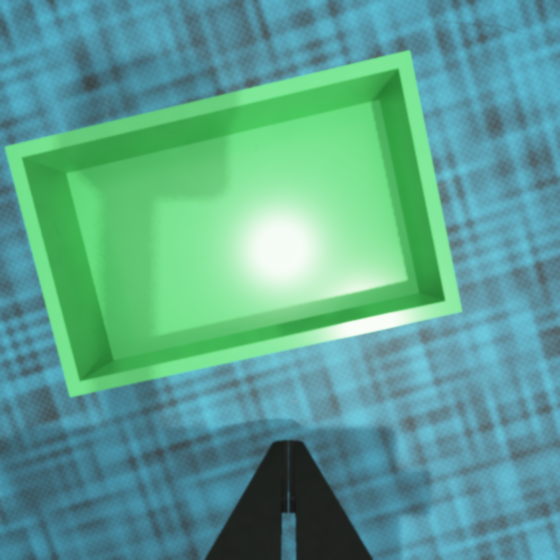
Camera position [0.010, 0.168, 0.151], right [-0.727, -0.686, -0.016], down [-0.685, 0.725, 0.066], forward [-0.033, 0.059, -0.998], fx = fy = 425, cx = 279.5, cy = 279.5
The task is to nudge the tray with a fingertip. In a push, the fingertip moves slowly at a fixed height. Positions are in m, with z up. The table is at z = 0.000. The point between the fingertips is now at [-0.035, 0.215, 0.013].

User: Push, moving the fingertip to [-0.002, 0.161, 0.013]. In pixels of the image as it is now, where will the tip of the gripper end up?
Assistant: [329, 263]

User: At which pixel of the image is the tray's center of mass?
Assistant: [241, 232]

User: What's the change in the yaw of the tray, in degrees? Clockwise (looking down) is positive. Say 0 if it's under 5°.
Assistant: -18
